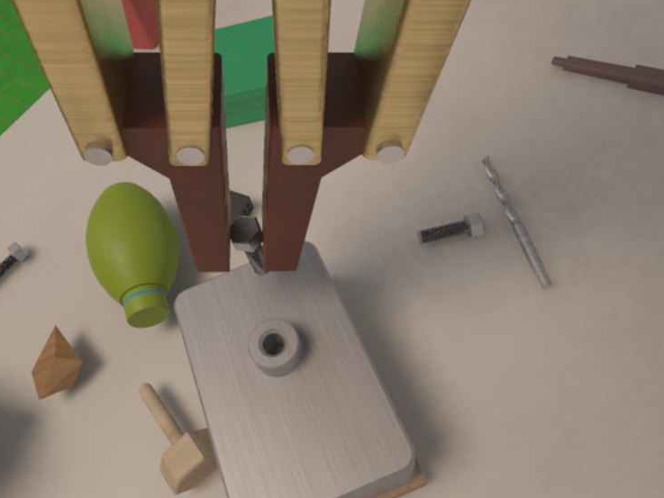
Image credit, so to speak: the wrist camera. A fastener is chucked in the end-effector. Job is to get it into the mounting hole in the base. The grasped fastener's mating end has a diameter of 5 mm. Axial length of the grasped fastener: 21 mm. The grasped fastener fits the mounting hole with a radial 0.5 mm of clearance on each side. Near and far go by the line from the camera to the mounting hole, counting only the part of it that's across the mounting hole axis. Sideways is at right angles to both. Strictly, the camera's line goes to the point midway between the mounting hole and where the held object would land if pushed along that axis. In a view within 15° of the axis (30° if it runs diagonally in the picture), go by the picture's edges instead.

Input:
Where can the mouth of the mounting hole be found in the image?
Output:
(272, 342)
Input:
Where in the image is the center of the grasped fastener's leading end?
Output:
(262, 267)
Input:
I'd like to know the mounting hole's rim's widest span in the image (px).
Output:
23 px
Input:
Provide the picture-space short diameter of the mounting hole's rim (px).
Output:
21 px
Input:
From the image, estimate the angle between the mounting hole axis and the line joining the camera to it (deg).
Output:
22°
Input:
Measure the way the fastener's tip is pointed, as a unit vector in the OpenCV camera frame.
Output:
[0.21, 0.52, 0.83]
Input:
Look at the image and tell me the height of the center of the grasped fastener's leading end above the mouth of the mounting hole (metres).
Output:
0.0029 m
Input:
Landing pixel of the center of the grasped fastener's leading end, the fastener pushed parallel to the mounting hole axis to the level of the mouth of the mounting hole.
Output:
(264, 272)
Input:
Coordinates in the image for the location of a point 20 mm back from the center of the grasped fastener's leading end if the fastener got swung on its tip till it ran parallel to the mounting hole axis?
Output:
(245, 231)
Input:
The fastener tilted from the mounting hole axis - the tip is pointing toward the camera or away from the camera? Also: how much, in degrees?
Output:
0°
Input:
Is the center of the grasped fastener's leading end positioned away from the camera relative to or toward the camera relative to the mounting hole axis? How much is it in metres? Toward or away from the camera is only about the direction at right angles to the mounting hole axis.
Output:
away, 0.0195 m
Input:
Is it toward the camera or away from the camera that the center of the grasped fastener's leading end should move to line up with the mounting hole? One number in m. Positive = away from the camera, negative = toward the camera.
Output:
-0.0195
